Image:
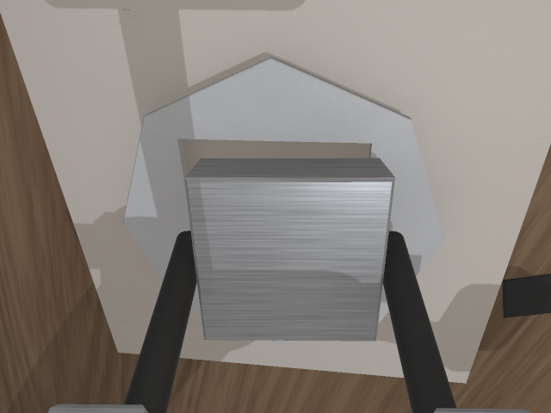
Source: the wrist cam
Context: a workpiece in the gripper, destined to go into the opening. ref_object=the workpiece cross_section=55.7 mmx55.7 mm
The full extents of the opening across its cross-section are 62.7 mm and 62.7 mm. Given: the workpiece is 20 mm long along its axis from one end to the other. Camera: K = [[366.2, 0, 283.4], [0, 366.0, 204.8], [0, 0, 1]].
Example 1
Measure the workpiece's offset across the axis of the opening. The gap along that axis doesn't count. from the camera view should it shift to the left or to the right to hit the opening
to the left
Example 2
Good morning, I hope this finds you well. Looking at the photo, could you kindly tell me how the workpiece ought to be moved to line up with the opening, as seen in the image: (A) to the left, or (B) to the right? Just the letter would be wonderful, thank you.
A
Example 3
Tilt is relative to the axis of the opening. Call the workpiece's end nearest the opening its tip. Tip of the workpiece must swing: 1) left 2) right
2
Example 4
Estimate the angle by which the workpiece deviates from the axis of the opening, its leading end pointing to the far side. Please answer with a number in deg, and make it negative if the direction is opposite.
7
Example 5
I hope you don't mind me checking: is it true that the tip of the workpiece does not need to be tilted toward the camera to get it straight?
No
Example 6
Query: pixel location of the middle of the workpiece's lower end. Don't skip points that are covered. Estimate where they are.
(289, 236)
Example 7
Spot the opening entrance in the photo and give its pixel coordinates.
(274, 224)
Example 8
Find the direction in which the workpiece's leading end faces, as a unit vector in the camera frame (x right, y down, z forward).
[0.02, -0.40, 0.92]
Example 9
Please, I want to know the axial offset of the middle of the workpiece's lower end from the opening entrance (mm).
6.9
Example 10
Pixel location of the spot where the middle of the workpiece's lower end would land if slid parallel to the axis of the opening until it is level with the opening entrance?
(291, 225)
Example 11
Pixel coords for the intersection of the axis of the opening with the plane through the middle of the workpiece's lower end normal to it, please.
(271, 234)
